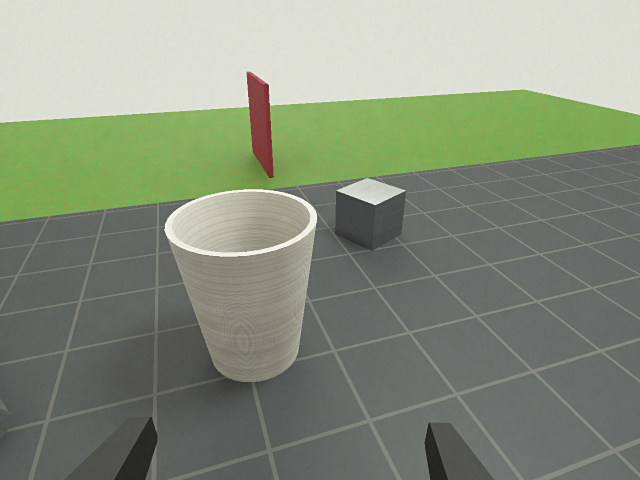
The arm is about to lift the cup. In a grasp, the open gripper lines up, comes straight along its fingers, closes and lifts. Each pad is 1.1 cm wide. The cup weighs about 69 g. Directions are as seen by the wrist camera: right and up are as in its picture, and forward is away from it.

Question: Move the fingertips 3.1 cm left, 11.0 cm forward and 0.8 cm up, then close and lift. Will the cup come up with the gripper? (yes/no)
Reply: no

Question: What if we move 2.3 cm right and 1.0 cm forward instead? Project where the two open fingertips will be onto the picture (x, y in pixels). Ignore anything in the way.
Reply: (240, 412) and (492, 417)

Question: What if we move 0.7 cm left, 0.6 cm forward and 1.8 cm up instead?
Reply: (138, 360) and (396, 364)

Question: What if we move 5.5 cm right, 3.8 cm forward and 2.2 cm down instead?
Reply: (337, 439) and (545, 443)

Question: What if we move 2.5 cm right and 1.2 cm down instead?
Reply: (240, 466) and (513, 472)

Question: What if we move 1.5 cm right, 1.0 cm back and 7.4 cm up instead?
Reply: (195, 169) and (491, 171)

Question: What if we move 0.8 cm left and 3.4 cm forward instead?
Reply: (168, 385) and (379, 389)

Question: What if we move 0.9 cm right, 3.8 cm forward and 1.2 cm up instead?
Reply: (217, 350) and (424, 353)
